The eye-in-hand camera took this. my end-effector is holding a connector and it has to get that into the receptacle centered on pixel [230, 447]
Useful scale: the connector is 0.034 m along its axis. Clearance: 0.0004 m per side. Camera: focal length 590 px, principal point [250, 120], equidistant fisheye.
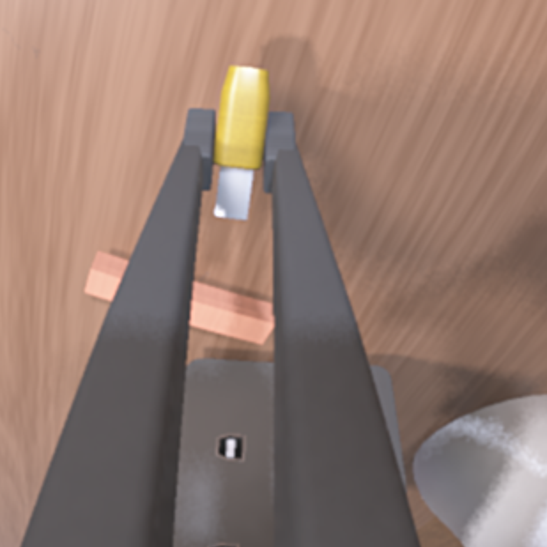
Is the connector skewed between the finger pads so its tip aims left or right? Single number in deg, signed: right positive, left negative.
-5
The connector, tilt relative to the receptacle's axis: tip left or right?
left
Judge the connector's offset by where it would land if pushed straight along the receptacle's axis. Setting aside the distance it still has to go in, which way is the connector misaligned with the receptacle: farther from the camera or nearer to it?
Farther
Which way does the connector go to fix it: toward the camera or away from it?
Toward the camera, 12.4 mm.
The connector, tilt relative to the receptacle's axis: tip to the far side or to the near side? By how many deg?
near side, 24 deg
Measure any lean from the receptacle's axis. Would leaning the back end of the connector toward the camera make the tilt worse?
No
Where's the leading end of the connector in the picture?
[230, 214]
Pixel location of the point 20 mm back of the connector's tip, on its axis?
[241, 129]
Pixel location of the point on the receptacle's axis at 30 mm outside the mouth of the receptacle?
[233, 398]
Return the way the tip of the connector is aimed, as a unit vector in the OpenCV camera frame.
[-0.12, 0.99, 0.09]
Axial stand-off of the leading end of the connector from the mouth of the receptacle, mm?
88.3 mm
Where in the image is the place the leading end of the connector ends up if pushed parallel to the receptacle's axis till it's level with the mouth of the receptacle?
[224, 415]
